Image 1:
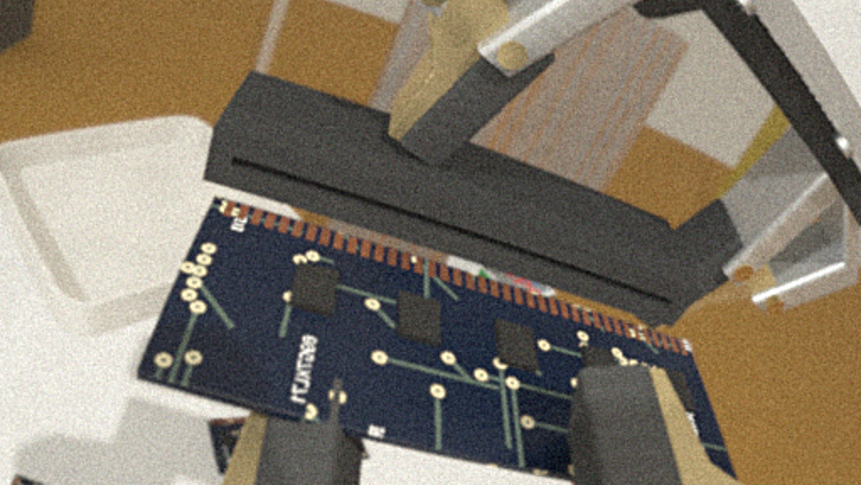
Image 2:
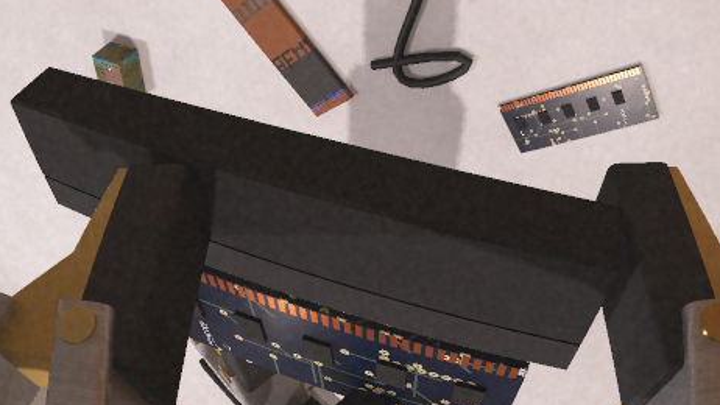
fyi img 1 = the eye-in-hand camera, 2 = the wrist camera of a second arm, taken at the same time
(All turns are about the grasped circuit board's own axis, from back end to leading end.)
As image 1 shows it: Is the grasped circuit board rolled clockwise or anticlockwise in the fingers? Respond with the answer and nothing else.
clockwise
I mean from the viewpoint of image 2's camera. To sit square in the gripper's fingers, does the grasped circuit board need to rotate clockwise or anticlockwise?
clockwise
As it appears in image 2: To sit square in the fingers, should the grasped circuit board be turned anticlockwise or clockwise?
clockwise
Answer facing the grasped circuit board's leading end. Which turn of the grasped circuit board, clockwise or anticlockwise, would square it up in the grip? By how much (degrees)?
clockwise, 25.0°
